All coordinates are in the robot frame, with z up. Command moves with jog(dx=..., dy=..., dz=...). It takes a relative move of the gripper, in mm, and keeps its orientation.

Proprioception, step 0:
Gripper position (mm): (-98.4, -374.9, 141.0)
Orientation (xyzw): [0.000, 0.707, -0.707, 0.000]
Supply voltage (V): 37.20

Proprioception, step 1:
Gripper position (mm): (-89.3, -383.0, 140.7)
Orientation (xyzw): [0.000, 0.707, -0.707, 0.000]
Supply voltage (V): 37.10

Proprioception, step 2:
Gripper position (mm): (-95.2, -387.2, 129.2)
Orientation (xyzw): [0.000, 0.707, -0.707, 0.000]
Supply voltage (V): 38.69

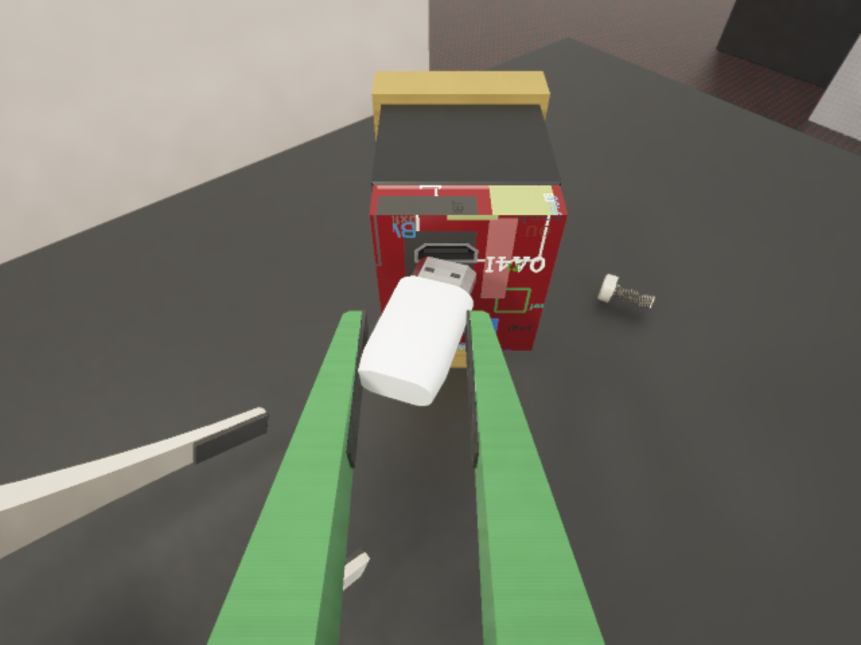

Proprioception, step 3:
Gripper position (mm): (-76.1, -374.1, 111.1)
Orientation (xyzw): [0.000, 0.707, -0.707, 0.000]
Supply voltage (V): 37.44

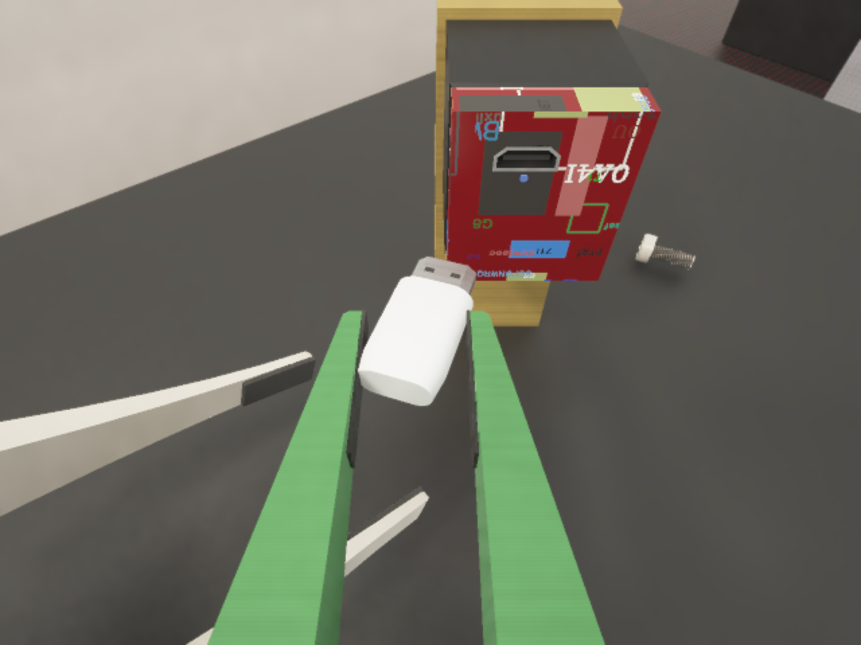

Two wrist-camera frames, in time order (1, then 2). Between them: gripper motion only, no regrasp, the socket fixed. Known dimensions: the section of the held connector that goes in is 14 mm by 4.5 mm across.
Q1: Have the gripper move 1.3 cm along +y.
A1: jog(dx=0.0, dy=13.0, dz=0.0)
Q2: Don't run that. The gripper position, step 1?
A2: (-89.3, -383.0, 140.7)
